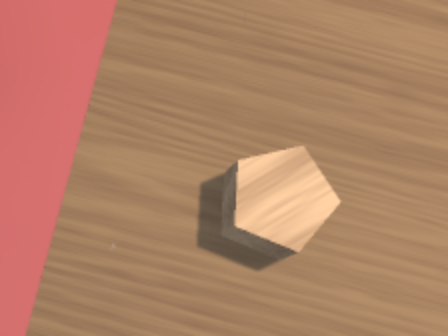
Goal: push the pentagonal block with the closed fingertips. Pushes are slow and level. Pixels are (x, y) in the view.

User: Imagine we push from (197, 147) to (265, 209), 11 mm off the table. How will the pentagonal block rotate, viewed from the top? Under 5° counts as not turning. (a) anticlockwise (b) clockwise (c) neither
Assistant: a
